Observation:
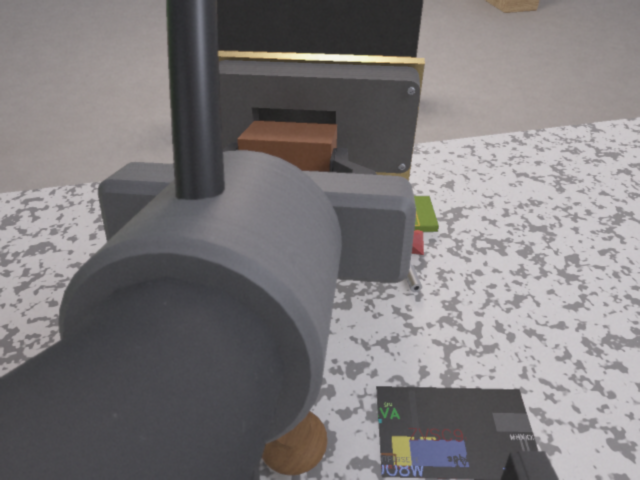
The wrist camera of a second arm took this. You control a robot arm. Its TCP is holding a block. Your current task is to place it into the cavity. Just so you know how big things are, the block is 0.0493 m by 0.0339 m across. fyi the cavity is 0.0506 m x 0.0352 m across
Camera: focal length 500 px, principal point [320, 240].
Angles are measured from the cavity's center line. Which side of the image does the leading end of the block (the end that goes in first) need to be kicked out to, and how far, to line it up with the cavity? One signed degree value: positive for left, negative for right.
4°
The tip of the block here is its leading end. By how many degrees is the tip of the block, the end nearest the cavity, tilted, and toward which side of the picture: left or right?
4° to the right
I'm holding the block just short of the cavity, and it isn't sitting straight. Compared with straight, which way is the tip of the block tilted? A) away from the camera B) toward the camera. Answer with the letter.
A
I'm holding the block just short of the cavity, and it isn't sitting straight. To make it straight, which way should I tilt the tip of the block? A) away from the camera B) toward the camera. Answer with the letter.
B
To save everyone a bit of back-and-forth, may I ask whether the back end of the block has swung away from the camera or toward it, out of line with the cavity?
Toward
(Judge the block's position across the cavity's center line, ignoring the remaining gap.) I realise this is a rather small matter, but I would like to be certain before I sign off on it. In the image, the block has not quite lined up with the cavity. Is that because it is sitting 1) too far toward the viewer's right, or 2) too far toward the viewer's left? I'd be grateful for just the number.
1
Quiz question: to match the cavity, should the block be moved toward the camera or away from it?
Toward it
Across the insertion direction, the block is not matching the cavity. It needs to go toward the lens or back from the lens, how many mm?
Toward the lens, 3 mm.
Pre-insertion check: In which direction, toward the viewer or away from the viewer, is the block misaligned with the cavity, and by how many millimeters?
Away from the viewer, 3 mm
